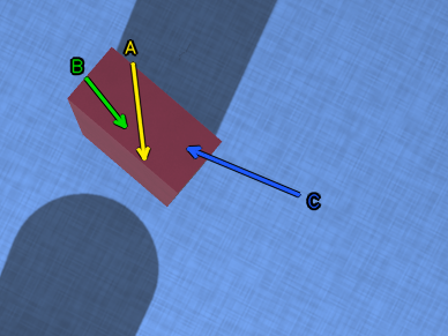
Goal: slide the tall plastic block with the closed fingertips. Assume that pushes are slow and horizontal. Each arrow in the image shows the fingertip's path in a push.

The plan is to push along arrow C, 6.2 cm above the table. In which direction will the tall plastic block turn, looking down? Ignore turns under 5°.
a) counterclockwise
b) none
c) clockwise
b
